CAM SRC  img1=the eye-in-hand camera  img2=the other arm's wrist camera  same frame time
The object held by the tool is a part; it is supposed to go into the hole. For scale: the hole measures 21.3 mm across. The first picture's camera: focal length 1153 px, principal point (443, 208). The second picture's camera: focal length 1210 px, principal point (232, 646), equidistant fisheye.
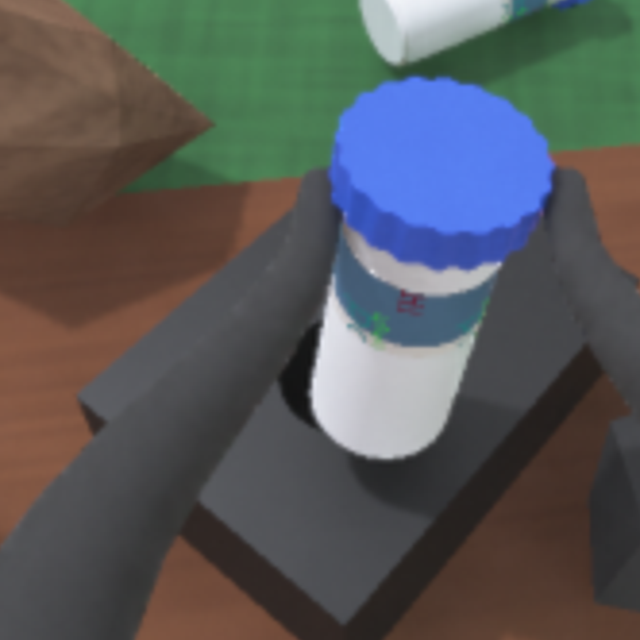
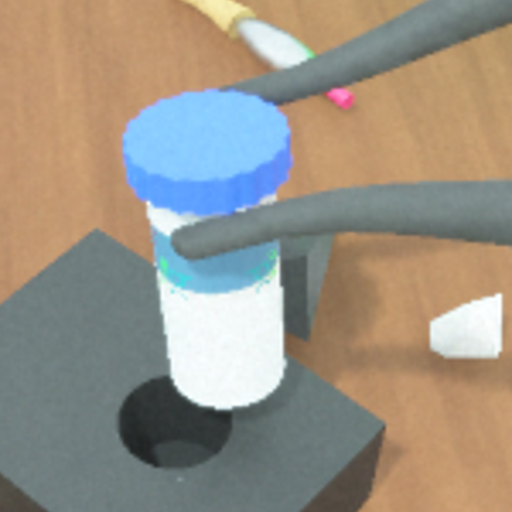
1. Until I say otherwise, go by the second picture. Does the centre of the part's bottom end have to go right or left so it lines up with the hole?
Left

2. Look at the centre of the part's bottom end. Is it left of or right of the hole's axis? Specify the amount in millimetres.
Right, 9.8 mm

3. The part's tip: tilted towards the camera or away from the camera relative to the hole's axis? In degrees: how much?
Towards, 8°

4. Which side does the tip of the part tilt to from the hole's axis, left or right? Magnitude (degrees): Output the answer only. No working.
Right, 5°

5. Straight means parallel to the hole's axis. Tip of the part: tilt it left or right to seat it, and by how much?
Left by 5°

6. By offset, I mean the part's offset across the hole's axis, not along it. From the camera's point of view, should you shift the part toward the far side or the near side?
The near side
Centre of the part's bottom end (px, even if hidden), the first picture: (379, 400)
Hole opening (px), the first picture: (346, 373)
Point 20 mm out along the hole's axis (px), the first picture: (344, 303)
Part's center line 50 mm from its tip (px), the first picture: (443, 160)
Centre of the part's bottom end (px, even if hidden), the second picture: (228, 370)
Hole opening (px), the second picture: (174, 420)
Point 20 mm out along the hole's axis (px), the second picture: (172, 354)
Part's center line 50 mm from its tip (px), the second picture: (206, 141)
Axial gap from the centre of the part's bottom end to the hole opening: 8.8 mm
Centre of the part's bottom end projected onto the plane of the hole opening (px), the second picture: (227, 398)
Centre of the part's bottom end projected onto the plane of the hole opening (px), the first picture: (379, 428)

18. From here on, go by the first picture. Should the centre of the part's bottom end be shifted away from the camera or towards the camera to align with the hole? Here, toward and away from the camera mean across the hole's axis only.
Away

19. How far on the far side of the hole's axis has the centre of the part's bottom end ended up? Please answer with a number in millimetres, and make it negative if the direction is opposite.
-9.8
